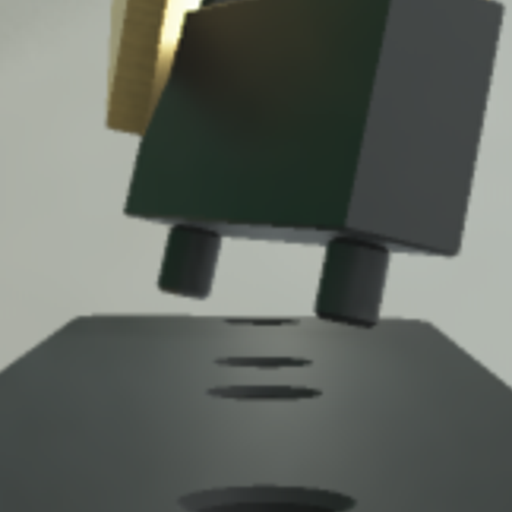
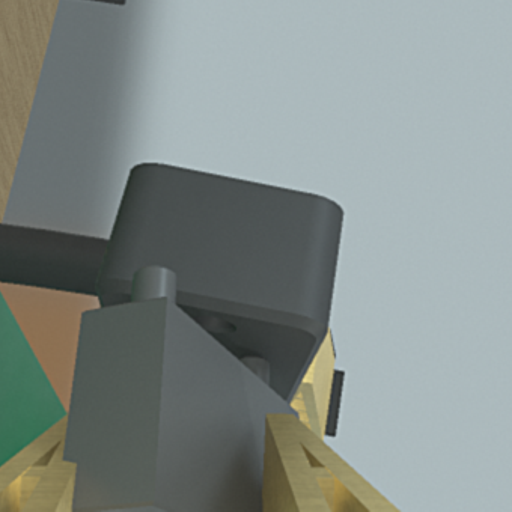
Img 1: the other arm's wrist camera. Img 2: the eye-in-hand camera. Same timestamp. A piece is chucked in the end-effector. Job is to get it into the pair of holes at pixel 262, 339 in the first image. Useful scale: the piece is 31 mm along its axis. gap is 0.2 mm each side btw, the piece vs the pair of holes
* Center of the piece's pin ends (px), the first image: (255, 308)
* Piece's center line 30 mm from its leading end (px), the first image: (318, 12)
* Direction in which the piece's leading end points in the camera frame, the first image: [-0.19, 0.95, -0.24]
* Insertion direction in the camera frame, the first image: [-0.02, 0.99, -0.14]
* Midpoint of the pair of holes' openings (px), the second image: (210, 356)
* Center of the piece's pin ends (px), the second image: (208, 321)
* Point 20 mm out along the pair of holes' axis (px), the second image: (184, 475)
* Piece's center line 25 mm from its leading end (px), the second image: (203, 498)
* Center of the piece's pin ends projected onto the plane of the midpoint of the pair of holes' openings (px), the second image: (210, 315)
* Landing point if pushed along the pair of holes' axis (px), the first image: (255, 318)
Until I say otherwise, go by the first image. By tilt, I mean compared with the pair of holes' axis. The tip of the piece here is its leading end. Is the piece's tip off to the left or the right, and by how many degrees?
The left, 10°
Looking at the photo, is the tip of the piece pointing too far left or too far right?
It's pointing too far left.
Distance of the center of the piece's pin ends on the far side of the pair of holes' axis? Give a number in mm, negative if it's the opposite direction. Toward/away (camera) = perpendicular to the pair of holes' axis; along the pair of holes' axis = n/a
22
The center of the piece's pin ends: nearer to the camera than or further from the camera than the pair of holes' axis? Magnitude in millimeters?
Further, 22 mm
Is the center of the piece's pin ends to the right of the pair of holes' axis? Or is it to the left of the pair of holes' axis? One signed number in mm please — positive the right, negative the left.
-1
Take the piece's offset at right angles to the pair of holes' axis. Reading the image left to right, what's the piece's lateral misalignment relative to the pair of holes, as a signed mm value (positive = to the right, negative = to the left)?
-1 mm
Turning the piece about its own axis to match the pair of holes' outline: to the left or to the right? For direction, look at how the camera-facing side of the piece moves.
Left
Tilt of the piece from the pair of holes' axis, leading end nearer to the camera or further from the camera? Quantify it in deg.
Nearer, 5°
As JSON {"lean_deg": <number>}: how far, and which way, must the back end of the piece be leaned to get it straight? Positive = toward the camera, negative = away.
{"lean_deg": 5}
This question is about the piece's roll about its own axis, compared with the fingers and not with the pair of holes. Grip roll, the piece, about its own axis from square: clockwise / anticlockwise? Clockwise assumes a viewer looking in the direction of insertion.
Anticlockwise
